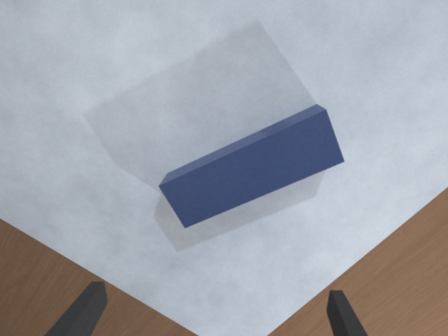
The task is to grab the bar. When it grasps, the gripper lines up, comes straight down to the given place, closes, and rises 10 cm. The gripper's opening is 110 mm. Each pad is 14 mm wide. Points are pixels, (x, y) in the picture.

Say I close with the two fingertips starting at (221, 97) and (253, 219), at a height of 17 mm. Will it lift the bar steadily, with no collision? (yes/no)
yes
